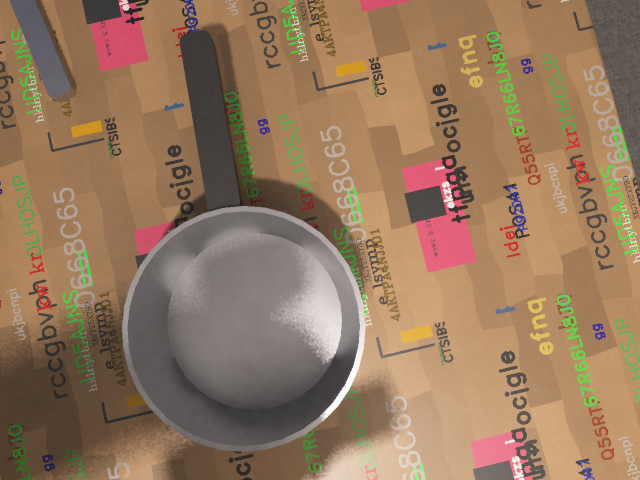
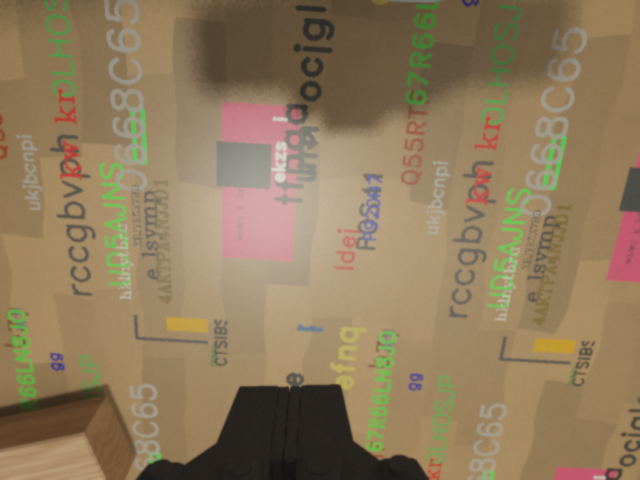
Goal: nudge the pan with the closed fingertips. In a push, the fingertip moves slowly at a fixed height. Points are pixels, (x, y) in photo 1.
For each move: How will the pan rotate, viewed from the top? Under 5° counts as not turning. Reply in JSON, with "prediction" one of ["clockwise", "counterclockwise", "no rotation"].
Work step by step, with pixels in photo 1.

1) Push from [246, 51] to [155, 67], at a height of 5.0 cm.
Center of mass: [249, 312]
Looking along the push, its line passes 17.8 cm right of the center of mass.
Pushing on the right turns it counterclockwise.
Answer: {"prediction": "counterclockwise"}
